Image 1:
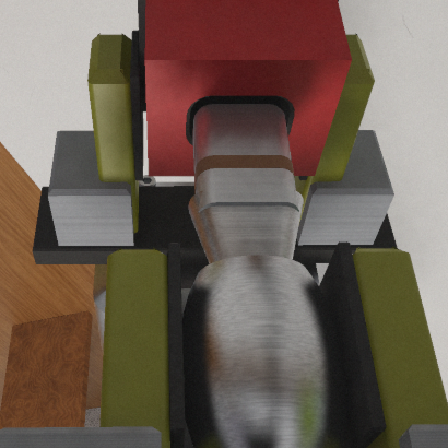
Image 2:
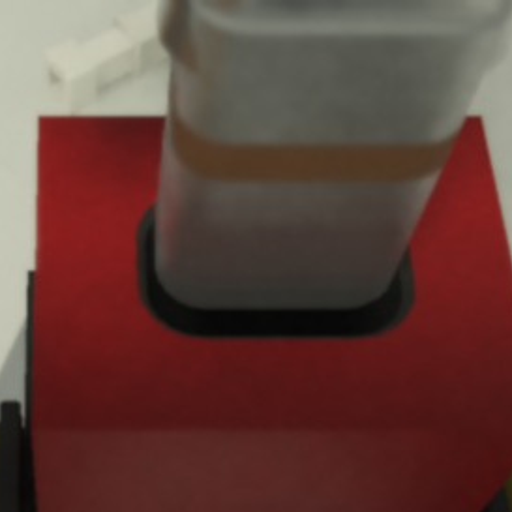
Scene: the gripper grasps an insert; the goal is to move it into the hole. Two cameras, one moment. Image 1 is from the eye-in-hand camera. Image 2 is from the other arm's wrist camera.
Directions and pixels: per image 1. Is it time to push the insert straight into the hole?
Yes. It's lined up and straight, so guide it straight in.
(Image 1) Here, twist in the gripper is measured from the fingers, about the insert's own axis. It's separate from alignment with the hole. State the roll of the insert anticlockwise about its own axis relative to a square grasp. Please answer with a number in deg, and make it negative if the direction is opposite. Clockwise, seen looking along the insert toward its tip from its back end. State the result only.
0
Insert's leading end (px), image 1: (237, 124)
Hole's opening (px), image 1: (239, 124)
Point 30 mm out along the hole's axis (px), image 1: (253, 273)
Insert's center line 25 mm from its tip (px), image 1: (249, 245)
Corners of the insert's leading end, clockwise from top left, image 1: (196, 103), (284, 103), (275, 143), (194, 143)
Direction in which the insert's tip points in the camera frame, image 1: [-0.01, -0.87, 0.49]
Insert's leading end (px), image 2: (269, 253)
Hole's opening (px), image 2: (273, 261)
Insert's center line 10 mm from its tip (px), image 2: (301, 136)
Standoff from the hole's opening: 0.4 mm
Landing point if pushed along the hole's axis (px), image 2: (268, 257)
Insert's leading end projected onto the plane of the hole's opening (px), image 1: (237, 122)
